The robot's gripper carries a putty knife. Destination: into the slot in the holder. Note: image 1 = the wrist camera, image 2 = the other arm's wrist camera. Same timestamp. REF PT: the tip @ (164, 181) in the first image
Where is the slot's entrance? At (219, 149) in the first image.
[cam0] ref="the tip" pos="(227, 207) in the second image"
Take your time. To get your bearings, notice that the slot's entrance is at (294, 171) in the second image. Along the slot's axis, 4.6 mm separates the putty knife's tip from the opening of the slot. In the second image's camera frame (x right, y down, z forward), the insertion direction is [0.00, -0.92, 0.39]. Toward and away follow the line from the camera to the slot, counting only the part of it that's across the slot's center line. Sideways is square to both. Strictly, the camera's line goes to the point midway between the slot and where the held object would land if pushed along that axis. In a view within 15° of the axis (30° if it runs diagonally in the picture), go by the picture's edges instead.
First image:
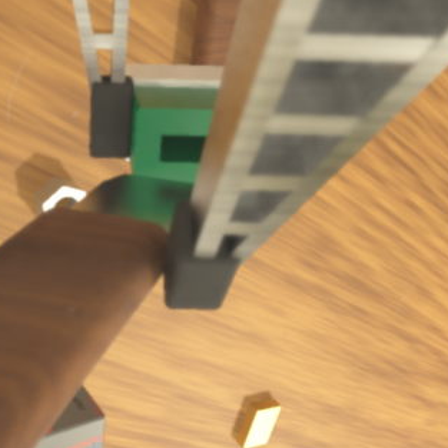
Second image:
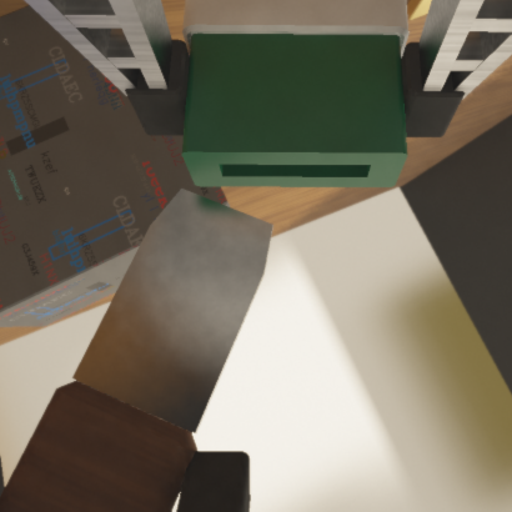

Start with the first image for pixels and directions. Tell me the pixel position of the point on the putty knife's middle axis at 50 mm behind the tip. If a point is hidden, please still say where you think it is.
(70, 275)
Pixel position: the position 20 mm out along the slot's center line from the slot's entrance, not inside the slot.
(236, 180)
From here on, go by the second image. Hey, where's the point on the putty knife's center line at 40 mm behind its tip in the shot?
(114, 447)
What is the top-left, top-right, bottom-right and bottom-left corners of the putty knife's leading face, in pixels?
(181, 188), (273, 224), (273, 226), (182, 190)
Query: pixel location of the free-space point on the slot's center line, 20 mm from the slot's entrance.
(294, 293)
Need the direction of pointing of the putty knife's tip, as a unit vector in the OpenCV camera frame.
[0.37, -0.85, 0.38]
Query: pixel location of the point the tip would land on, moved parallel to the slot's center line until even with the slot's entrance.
(228, 181)
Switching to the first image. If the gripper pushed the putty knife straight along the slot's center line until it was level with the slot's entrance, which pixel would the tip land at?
(162, 174)
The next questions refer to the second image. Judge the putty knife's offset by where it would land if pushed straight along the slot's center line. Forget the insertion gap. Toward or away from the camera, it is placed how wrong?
Too far away from the camera
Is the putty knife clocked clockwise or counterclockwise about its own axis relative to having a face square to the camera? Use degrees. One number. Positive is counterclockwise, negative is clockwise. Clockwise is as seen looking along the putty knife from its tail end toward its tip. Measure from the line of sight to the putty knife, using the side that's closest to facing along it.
12.4
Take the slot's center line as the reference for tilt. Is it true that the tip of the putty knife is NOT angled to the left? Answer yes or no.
yes
